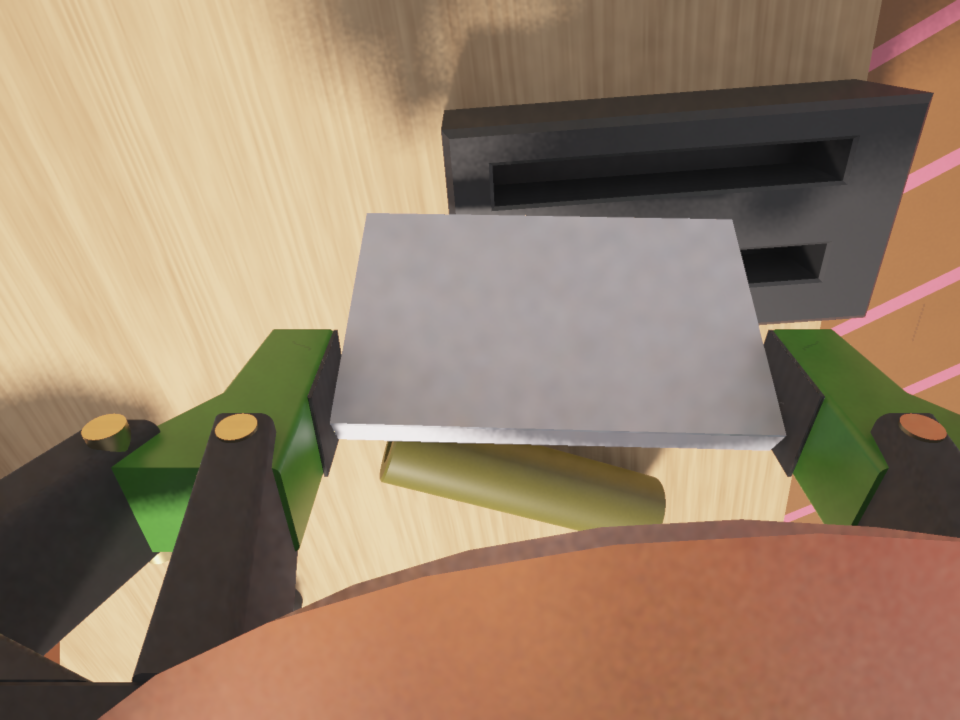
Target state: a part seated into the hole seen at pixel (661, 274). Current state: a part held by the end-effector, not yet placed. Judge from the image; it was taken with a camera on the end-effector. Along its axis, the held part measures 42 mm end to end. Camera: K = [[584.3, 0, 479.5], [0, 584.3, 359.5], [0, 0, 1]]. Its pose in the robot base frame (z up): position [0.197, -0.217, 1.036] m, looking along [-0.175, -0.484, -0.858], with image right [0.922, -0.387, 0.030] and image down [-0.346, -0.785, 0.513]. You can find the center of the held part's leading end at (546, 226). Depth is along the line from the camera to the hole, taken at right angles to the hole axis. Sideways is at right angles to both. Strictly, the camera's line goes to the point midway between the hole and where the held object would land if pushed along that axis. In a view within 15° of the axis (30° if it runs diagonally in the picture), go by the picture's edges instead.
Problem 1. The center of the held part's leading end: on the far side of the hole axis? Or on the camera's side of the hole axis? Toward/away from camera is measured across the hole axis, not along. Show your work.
Leading end at (546, 226), hole at (661, 274)
Gap along the axis ≈ 7.8 mm
Pushed straight in, it lands at (541, 213)
Its miss has a component of 115.3 px towards the camera
Scale that way ≈ 4.49 px/mm
Offset = 115.3 / 4.49 = 25.7 mm
Answer: camera's side
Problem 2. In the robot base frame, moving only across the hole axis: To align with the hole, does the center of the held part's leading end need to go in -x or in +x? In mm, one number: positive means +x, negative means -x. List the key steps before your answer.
Move right ≈ 13.8 mm, along [0.98, 0.21, 0.00]
Move away from the camera ≈ 25.7 mm, along [0.21, -0.98, 0.00]
x: 13.8 × 0.98 + 25.7 × 0.21 = 18.9 mm
Answer: +18.9
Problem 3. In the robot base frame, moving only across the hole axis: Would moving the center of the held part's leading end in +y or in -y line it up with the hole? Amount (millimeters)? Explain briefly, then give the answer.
Move right ≈ 13.8 mm, along [0.98, 0.21, 0.00]
Move away from the camera ≈ 25.7 mm, along [0.21, -0.98, 0.00]
y: 13.8 × 0.21 + 25.7 × -0.98 = -22.3 mm
Answer: -y, 22.3 mm
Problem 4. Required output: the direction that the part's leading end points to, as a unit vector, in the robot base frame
[0.24, 0.42, -0.88]
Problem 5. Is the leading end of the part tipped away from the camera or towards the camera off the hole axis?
towards
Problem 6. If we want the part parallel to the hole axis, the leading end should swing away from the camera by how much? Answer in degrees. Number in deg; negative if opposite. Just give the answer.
+22
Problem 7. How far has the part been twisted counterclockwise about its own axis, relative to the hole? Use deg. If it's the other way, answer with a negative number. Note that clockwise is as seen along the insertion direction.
-3
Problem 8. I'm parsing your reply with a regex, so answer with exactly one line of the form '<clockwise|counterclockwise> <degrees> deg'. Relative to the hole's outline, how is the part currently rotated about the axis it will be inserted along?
clockwise 3 deg
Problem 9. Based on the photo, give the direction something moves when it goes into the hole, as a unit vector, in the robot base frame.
[0.00, 0.00, -1.00]
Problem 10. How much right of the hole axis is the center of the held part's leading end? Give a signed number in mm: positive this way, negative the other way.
-13.8
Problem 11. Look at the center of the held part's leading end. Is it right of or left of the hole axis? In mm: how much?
left, 13.8 mm
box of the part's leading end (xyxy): [366, 212, 731, 240]
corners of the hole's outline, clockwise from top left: (497, 268), (829, 244), (820, 279), (499, 303)
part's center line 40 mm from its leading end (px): (553, 423)
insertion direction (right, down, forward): [-0.03, -0.51, 0.86]
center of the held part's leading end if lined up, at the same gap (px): (673, 289)
